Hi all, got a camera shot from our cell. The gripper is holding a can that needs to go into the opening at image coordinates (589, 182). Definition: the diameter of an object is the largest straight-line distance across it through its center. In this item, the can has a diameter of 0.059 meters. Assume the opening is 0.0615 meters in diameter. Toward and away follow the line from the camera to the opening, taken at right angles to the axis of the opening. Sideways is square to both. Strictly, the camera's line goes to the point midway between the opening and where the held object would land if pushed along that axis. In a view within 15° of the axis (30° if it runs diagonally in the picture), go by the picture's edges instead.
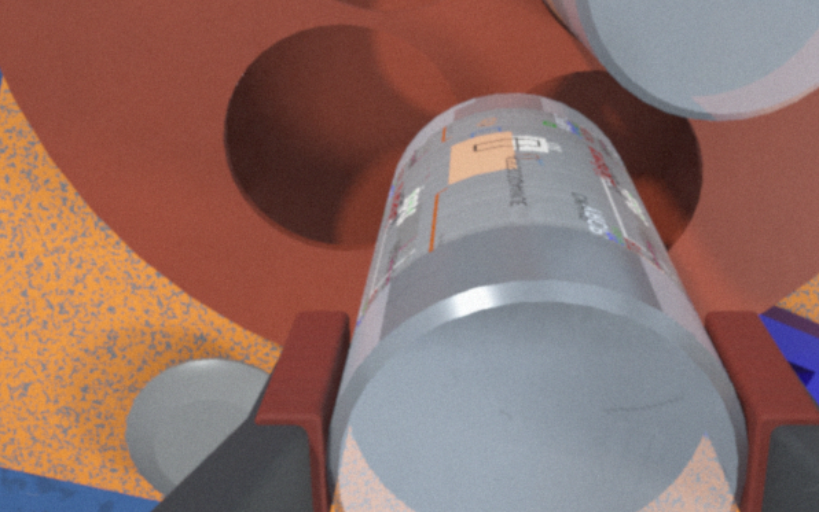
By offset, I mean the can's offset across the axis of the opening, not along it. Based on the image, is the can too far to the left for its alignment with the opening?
Yes
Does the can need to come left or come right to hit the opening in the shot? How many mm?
Right, 21 mm
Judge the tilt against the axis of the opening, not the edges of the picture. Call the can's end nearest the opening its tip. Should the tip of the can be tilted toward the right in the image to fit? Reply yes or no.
no
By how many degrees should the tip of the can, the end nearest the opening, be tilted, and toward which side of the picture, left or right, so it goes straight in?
3° to the left
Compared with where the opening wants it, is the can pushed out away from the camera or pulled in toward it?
Pulled in
